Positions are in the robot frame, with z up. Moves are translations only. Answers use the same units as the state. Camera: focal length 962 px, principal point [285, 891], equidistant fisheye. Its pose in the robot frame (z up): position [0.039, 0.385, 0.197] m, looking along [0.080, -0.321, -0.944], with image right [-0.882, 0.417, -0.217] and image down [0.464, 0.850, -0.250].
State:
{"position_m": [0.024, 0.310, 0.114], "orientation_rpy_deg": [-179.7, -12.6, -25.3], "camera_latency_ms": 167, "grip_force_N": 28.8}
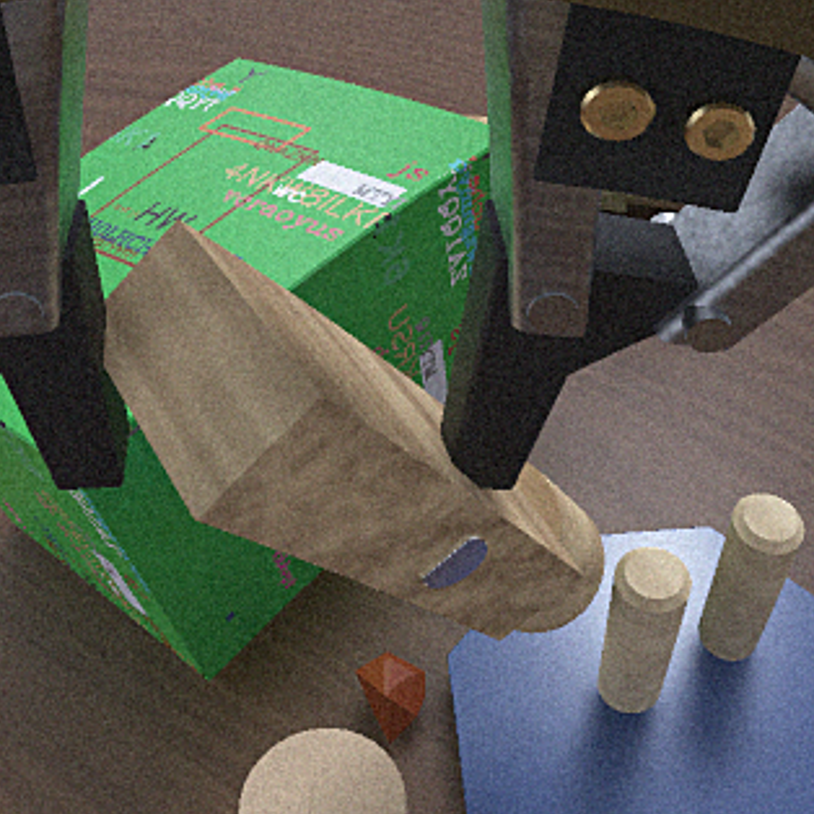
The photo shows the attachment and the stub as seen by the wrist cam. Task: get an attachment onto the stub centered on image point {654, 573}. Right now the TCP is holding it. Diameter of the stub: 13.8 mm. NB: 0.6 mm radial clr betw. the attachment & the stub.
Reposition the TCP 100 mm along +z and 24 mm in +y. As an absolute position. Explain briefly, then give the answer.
Now at [0.024, 0.310, 0.114]
Move by [0.000, 0.024, 0.100]
x: 0.024 + 0.000 = 0.024
y: 0.310 + 0.024 = 0.334
z: 0.114 + 0.100 = 0.214
Answer: [0.024, 0.334, 0.214]

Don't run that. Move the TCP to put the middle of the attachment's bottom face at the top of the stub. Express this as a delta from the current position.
[-0.019, 0.008, -0.006]
